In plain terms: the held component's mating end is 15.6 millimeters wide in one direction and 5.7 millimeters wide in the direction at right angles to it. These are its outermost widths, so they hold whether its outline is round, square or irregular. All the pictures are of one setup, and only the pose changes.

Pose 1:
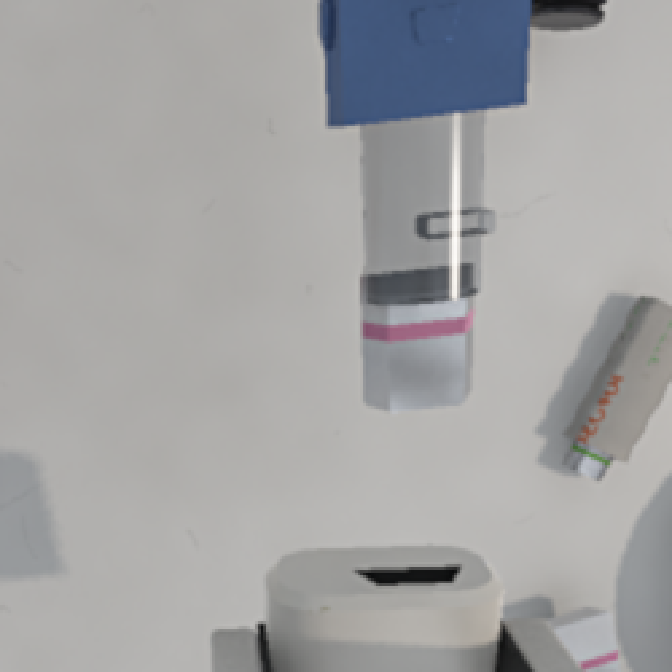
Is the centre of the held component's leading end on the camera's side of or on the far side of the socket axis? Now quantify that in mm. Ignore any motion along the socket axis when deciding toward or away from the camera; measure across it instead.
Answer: far side, 7.7 mm

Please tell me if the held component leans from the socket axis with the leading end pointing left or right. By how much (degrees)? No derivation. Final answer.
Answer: right, 4°

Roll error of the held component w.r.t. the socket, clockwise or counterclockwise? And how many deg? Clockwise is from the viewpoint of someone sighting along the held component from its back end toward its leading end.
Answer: counterclockwise, 2°

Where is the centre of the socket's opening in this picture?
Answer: (411, 576)

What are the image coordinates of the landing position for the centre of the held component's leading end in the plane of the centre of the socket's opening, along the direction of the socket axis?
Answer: (411, 556)

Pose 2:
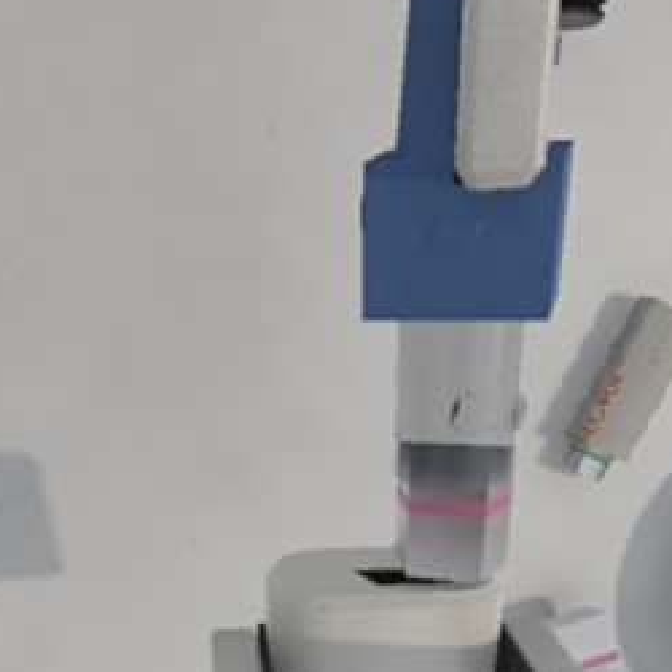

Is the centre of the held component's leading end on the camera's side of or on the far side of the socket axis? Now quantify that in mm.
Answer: camera's side, 2.1 mm

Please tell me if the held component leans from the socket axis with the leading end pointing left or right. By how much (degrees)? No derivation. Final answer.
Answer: right, 2°

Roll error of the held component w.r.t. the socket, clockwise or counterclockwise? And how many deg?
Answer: clockwise, 21°

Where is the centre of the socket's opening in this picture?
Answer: (411, 576)

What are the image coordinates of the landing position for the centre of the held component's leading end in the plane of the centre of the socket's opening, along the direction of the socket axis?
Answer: (445, 583)

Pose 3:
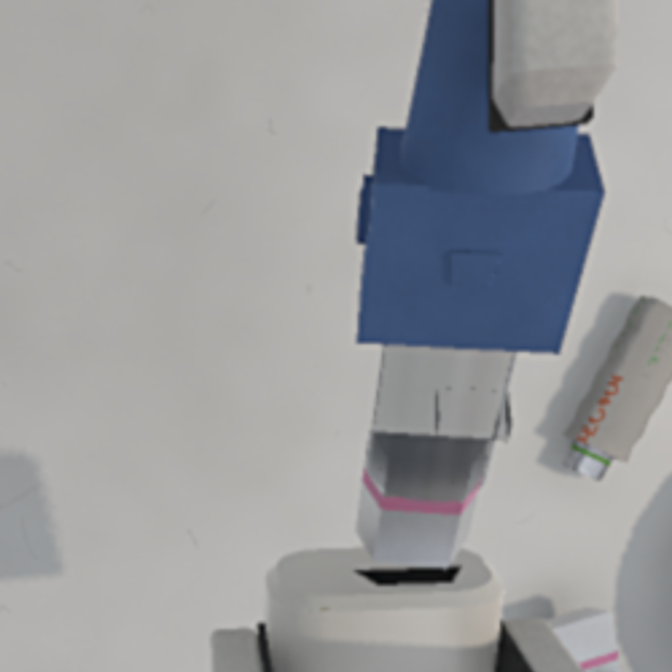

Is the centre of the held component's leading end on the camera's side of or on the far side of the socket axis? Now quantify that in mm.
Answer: camera's side, 4.0 mm

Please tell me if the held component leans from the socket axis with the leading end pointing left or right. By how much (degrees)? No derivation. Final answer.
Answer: left, 5°

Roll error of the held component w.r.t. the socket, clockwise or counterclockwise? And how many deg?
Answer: clockwise, 9°

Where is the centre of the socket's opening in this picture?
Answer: (411, 576)

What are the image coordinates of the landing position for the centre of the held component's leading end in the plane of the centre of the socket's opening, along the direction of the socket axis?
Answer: (408, 586)

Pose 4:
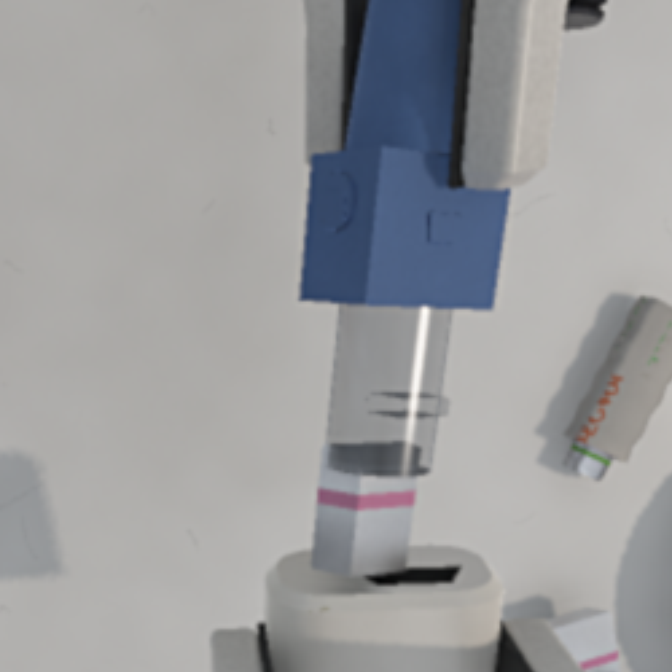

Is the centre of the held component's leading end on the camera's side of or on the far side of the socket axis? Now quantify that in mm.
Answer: camera's side, 1.4 mm

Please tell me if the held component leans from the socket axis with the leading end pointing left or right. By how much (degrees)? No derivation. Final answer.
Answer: left, 4°

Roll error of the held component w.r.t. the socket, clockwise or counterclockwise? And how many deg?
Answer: counterclockwise, 31°

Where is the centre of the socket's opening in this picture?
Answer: (411, 576)

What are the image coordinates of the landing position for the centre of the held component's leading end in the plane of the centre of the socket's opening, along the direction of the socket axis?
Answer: (364, 578)

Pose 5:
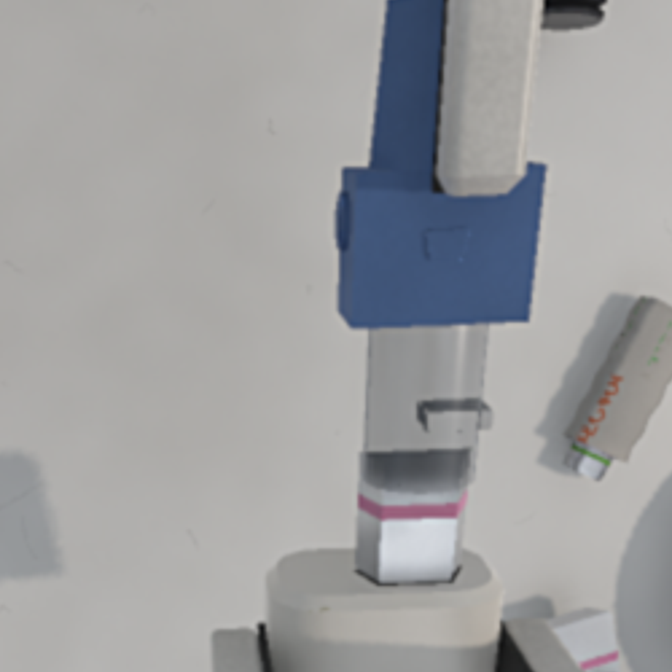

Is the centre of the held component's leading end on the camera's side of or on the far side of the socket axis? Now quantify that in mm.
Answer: 0.0 mm

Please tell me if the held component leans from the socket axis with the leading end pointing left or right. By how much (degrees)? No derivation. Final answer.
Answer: 0°

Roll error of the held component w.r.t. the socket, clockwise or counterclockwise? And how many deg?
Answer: 0°

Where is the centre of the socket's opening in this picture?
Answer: (411, 576)

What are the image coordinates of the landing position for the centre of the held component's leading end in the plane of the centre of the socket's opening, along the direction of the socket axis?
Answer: (411, 576)

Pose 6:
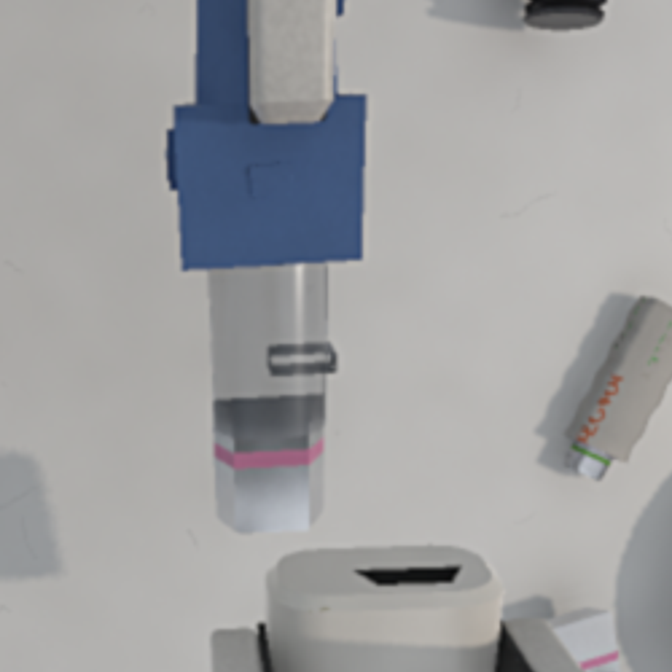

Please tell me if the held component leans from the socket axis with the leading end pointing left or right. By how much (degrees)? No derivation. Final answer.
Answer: right, 1°

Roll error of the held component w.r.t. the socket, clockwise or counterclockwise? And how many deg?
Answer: 0°

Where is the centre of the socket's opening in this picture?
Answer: (411, 576)

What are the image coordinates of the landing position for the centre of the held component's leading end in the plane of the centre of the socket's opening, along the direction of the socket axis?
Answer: (271, 576)
